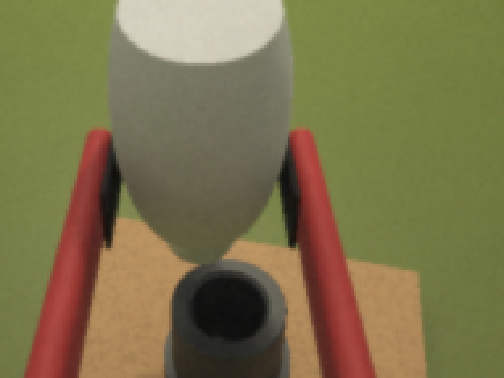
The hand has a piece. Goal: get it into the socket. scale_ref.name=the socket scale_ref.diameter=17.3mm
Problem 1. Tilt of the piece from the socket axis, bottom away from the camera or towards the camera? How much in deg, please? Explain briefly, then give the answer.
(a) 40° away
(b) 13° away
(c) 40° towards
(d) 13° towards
Bottom at (200, 233)
50 mm back along its center line: (200, 85)
If it were straight, that would be at (200, 50)
The difference has a component of 30.1 px towards the camera
At about 2.71 px/mm, that's 30.1 / 2.71 = 11.1 mm
Its back end leans asin(11.1 / 50) = 13° that way, so its bottom points away from the camera
So: b
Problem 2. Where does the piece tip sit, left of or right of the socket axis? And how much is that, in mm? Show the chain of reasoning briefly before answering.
Bottom at (200, 233), socket at (228, 304)
Gap along the axis ≈ 9.7 mm
Pushed straight in, it lands at (200, 262)
Its miss has a component of 28.9 px left
Scale that way ≈ 4.23 px/mm
Offset = 28.9 / 4.23 = 6.8 mm
So: left, 6.8 mm
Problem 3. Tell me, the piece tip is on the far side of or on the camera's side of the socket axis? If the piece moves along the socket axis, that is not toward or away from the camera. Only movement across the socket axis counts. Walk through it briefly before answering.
Bottom at (200, 233), socket at (228, 304)
Gap along the axis ≈ 9.7 mm
Pushed straight in, it lands at (200, 262)
Its miss has a component of 41.3 px away from the camera
Scale that way ≈ 3.52 px/mm
Offset = 41.3 / 3.52 = 11.7 mm
So: far side
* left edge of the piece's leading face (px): (166, 232)
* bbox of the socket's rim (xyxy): [191, 273, 266, 338]
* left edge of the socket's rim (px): (190, 303)
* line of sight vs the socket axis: 38°
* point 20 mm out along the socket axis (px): (230, 240)
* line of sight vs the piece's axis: 31°
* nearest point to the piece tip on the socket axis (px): (229, 274)
